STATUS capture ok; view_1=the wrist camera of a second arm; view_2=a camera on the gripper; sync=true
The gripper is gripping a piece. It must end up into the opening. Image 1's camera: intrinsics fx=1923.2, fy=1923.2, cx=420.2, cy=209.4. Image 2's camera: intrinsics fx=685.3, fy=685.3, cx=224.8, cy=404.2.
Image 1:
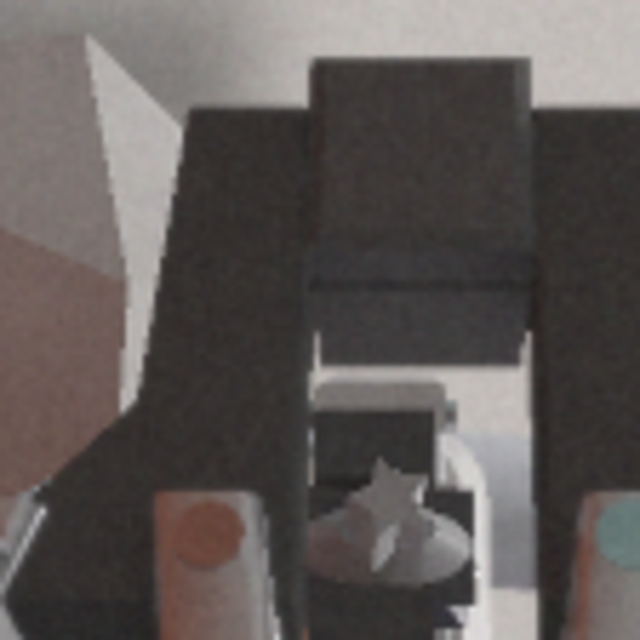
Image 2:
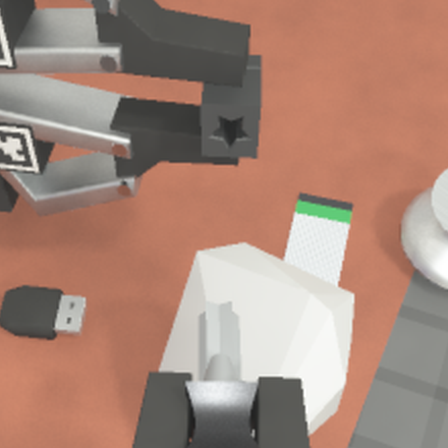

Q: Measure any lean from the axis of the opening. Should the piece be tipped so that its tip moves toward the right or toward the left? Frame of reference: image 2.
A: Its tip should move toward the right.

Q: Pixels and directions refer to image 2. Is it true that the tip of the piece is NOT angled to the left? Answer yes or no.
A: no

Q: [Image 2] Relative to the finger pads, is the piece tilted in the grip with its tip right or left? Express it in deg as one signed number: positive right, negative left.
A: -4

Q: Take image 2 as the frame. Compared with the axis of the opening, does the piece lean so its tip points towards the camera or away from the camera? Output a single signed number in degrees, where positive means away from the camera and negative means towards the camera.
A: -3

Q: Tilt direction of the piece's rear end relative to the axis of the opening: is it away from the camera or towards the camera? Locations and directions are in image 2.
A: away

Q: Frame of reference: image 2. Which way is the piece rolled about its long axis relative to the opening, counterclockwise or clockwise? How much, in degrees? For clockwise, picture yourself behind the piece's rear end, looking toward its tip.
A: 0°

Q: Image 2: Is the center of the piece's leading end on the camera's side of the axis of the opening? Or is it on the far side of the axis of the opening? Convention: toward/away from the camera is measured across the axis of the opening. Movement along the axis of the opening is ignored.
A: far side

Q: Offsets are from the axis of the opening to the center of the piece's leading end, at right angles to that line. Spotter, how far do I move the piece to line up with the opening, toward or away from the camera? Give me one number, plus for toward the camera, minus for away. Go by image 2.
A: +3.2 mm
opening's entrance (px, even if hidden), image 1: (420, 279)
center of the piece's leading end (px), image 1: (391, 497)
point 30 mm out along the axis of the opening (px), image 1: (420, 403)
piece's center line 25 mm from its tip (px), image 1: (384, 545)
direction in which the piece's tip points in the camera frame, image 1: [0.05, -0.37, -0.93]
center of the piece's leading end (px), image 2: (218, 311)
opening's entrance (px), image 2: (230, 132)
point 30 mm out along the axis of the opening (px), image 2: (225, 210)
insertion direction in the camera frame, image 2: [0.04, -0.85, 0.53]
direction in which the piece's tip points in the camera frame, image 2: [-0.02, -0.87, 0.49]
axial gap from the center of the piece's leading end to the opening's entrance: 59.2 mm
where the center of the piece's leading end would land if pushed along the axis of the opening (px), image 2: (228, 142)
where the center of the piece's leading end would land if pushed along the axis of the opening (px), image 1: (381, 283)
